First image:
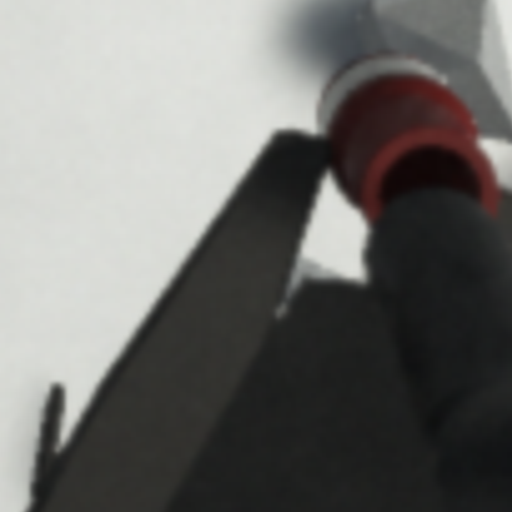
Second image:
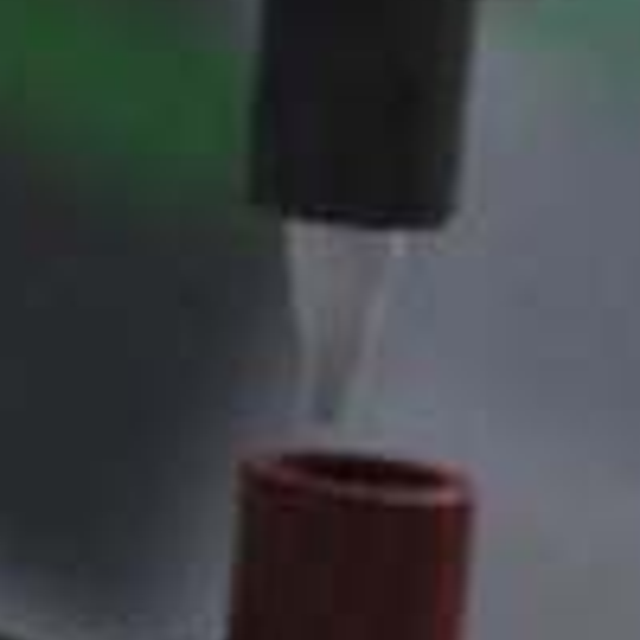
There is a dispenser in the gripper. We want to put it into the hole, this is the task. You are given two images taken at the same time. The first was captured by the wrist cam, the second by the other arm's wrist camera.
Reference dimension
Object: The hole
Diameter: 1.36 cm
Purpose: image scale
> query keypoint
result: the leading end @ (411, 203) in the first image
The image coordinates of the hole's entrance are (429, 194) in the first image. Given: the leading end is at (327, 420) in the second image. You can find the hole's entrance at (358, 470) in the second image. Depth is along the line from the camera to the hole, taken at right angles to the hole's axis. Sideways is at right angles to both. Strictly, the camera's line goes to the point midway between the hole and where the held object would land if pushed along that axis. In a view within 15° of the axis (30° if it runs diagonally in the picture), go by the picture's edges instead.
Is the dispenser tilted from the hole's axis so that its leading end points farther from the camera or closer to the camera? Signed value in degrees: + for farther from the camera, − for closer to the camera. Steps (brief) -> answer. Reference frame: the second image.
If it were straight, the dispenser would be seen about 82° from end-on
It's seen about 78° from end-on
Its back end leans 82 - 78 = 4° closer to the camera, so its leading end points farther from the camera
Final answer: 4

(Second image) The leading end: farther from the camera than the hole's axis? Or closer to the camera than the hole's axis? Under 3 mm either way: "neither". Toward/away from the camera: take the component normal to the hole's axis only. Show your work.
The second image: leading end at (327, 420), hole at (358, 470)
The first image: leading end at (411, 203), hole at (429, 194)
Let g be the gap along the axis, d the offset away from the second image's camera, and s the offset to the right in the second image
s ≈ -2.7 mm
In the second image it looks 3.6 mm out along the axis: 0.98 g + 0.17 d = 3.6
In the first image it looks -2.5 mm across the axis (right is positive): 0.86 d + 0.52 s = -2.5
Solving: g = 3.9 mm, d = -1.3 mm
Final answer: neither
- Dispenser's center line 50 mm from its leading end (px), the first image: (494, 410)
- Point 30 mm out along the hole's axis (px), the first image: (481, 281)
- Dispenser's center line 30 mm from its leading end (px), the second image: (365, 30)
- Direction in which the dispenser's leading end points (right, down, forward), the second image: [-0.08, 0.99, 0.11]
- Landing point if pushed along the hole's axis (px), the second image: (323, 469)
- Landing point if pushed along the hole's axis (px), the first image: (406, 193)

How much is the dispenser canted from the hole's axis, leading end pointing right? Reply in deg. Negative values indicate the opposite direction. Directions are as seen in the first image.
3

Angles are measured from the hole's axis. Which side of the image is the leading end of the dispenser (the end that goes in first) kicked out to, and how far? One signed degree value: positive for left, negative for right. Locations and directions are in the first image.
-3°
